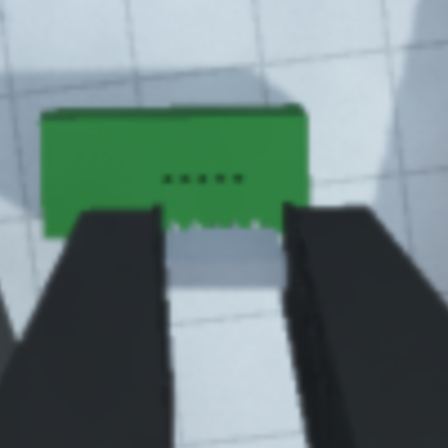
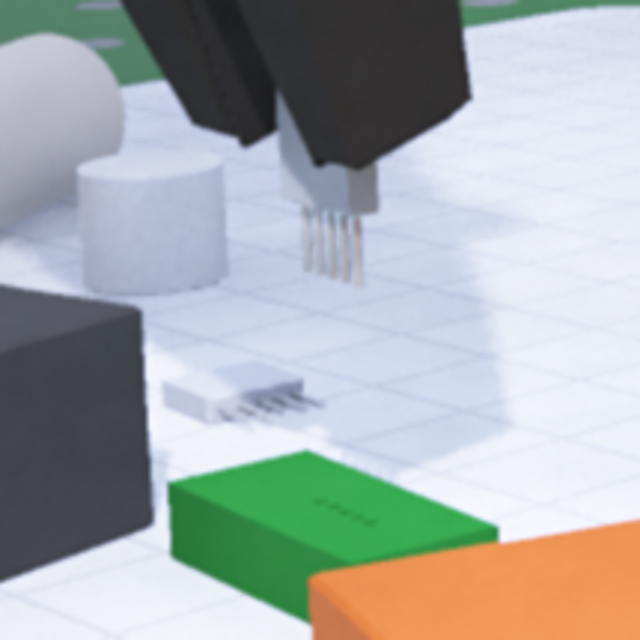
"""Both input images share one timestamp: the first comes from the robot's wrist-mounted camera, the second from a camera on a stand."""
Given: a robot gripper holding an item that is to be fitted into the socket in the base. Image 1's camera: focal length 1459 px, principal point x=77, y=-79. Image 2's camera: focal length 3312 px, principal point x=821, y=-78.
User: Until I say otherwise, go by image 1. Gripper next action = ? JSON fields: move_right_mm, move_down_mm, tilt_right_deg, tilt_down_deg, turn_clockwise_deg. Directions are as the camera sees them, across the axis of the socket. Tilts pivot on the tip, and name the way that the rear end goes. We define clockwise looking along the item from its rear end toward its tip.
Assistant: {"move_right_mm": 0.0, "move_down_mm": 0.1, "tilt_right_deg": 0, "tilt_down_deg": 0, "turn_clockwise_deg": 0}
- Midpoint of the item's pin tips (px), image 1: x=213, y=225
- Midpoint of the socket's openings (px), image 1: x=202, y=179
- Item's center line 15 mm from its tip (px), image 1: x=222, y=260
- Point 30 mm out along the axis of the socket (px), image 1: x=216, y=237
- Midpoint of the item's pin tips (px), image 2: x=333, y=278
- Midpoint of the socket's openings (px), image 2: x=345, y=511
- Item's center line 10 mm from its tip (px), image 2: x=328, y=183
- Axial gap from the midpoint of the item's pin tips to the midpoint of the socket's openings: 24.7 mm
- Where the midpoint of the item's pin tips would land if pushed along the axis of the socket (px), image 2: x=345, y=511
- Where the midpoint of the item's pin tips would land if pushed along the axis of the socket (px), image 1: x=202, y=178
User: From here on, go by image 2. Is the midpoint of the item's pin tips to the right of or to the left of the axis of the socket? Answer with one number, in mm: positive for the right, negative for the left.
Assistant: 0.0
